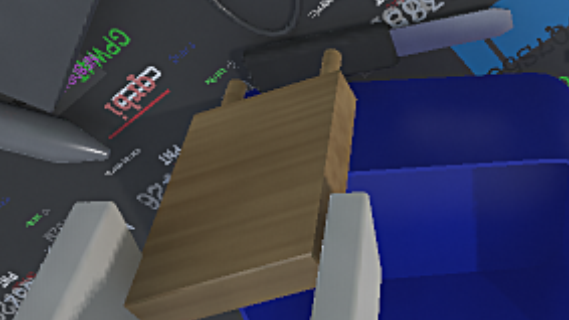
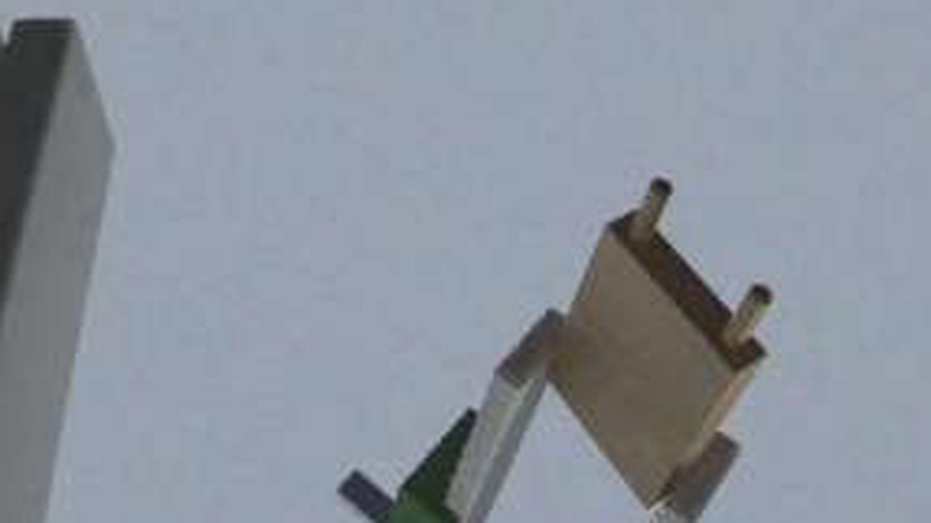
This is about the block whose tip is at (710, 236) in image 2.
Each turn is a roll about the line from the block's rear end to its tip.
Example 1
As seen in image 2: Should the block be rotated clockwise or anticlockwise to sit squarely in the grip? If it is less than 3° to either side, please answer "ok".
anticlockwise

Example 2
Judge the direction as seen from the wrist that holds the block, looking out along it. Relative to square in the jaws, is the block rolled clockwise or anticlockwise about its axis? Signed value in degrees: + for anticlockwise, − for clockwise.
+18

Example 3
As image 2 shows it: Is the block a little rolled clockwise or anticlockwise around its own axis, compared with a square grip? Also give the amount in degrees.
clockwise, 18°

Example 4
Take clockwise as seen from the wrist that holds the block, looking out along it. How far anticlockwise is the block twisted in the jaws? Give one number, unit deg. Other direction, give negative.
+18
